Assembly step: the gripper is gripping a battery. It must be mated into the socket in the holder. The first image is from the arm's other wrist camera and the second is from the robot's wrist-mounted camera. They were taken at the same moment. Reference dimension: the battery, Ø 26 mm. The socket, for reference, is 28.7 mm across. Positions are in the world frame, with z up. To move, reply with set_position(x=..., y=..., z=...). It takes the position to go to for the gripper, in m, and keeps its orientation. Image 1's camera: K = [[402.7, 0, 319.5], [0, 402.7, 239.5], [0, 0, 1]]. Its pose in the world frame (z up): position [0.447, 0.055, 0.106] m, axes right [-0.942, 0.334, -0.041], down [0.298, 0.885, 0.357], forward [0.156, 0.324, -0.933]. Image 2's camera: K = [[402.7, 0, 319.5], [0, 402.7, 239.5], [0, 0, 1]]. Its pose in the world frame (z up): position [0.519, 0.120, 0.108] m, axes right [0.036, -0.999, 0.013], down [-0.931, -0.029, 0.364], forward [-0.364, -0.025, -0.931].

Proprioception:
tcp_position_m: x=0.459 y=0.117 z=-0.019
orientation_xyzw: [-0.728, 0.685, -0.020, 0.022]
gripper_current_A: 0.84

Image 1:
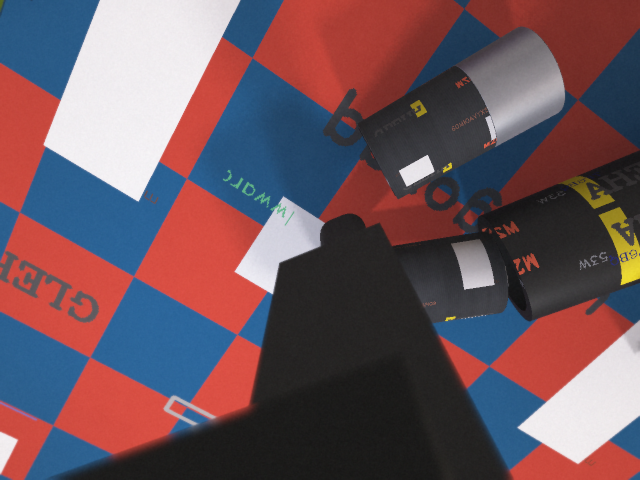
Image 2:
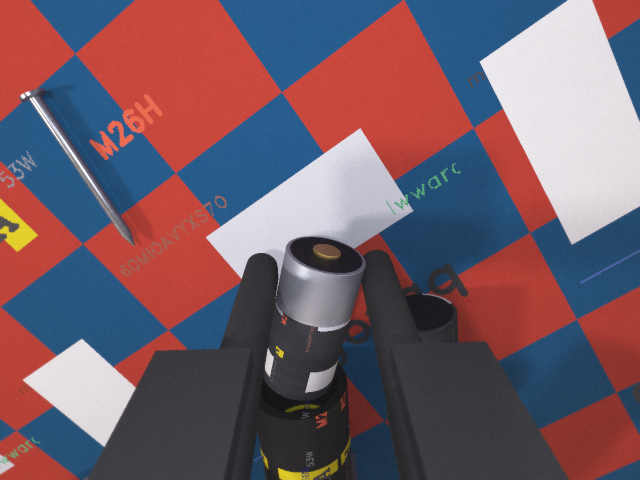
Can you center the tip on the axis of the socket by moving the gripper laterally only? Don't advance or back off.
set_position(x=0.459, y=0.117, z=-0.018)
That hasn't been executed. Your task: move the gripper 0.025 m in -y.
set_position(x=0.459, y=0.092, z=-0.019)
